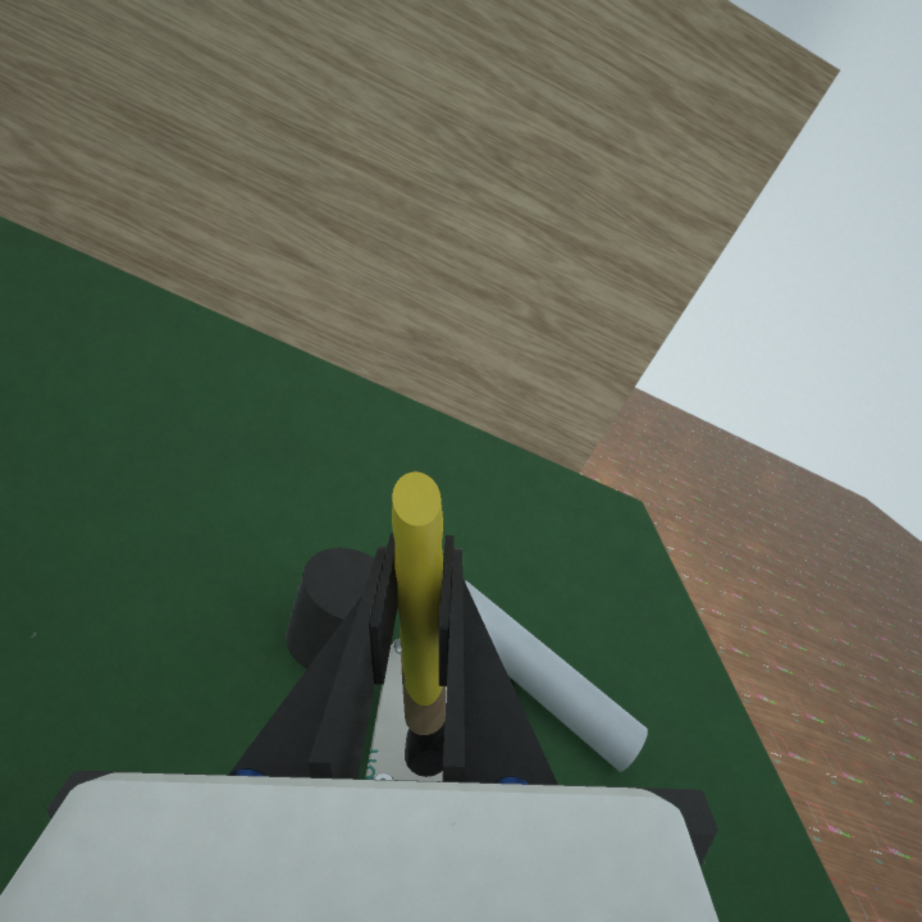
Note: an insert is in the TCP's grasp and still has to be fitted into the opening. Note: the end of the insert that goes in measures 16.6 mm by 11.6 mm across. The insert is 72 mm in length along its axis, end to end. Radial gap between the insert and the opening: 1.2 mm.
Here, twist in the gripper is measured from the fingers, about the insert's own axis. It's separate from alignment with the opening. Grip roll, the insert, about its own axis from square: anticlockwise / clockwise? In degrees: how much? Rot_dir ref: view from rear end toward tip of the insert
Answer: anticlockwise, 9 degrees
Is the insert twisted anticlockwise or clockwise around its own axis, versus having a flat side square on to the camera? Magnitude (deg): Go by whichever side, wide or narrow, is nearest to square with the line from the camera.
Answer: anticlockwise, 2 degrees
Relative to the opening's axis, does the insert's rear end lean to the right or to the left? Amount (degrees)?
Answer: left, 1 degree
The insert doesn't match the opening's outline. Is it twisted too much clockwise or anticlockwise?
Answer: anticlockwise
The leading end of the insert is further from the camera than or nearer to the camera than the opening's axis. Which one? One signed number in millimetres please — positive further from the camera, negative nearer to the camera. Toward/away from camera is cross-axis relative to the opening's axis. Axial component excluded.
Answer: +0.3
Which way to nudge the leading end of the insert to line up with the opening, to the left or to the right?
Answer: right
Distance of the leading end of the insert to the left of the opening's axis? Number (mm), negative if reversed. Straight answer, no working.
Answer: +0.9
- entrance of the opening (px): (428, 744)
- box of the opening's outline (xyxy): [404, 716, 451, 776]
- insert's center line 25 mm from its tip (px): (422, 647)
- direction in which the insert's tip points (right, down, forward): [-0.01, 0.88, 0.47]
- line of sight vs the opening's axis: 33 degrees
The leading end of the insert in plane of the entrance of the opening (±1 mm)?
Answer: no
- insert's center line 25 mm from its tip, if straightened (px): (423, 647)
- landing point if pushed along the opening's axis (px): (425, 744)
